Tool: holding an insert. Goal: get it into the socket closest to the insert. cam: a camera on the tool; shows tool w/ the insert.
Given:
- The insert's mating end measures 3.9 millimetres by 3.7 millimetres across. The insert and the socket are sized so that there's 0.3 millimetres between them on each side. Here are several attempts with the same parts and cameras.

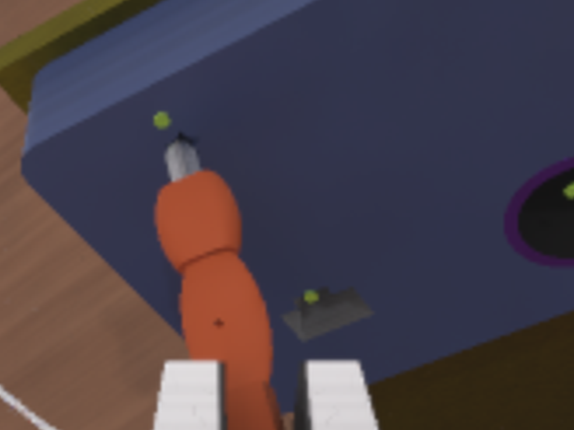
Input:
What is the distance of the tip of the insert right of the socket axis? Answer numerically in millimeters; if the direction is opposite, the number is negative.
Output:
-1
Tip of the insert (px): (178, 144)
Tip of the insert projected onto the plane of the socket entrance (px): (178, 136)

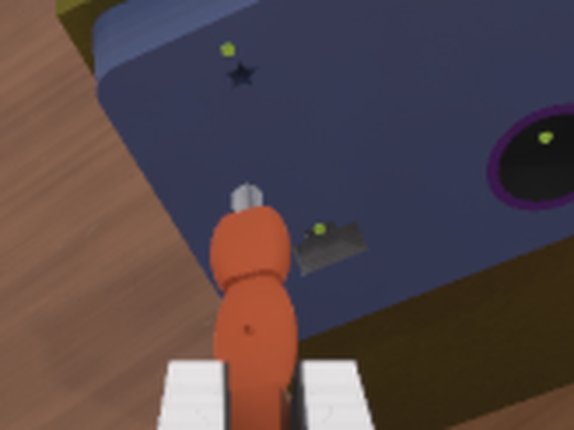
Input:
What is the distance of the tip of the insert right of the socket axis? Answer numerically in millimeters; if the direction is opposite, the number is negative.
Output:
-3
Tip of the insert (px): (247, 188)
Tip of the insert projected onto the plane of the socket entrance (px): (222, 80)

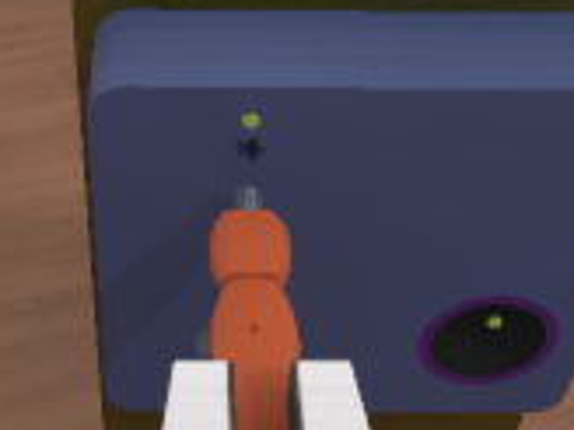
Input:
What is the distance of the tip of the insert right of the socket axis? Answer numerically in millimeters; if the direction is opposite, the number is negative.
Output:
-1
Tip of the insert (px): (246, 188)
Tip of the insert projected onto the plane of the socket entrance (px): (245, 172)

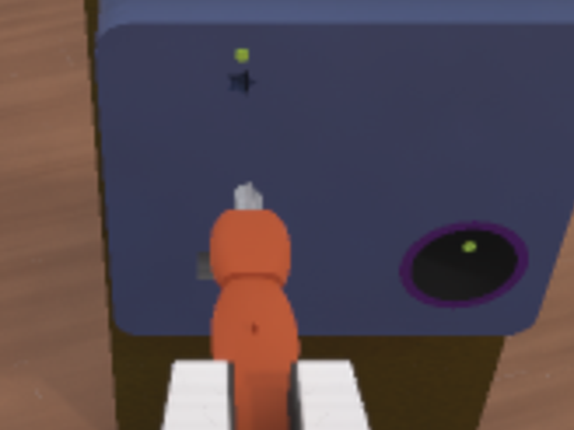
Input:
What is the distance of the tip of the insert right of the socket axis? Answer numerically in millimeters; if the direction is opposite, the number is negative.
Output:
0
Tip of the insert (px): (246, 188)
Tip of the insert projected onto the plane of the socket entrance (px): (241, 82)

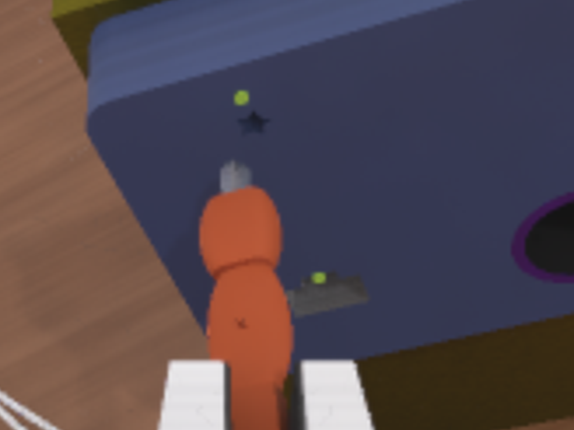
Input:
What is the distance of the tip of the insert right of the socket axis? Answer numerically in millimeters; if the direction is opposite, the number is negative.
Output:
-3
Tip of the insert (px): (234, 164)
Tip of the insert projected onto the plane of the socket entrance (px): (232, 138)

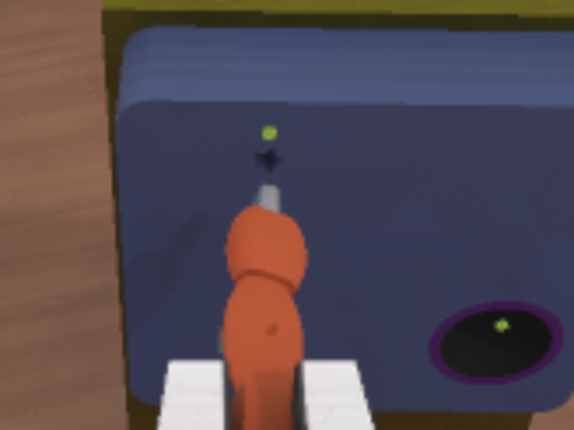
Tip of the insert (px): (268, 189)
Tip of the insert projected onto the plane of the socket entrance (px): (266, 144)

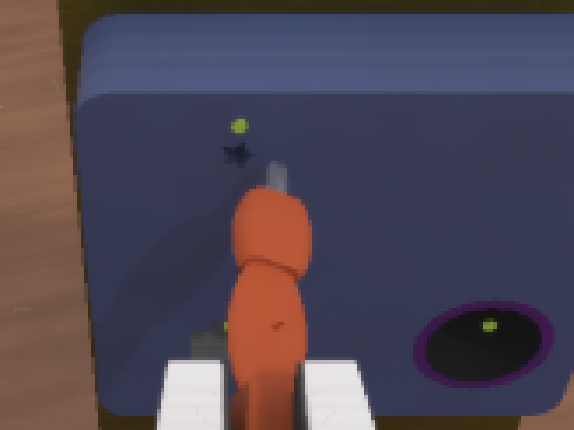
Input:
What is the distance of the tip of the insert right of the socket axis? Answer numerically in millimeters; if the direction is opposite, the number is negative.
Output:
+5
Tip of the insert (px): (275, 165)
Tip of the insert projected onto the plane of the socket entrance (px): (274, 156)

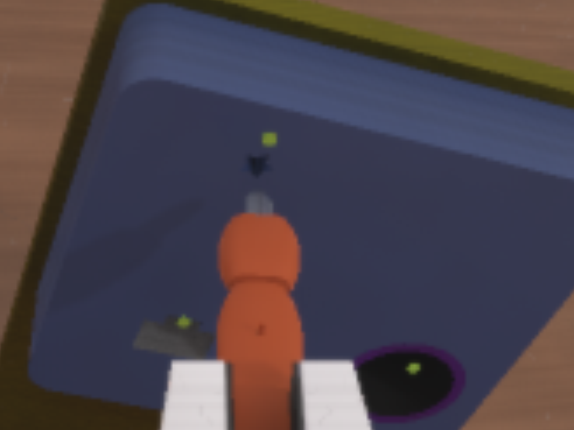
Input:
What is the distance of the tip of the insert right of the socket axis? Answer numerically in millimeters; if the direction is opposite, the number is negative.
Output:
0
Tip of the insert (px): (258, 194)
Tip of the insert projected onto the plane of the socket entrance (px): (256, 165)
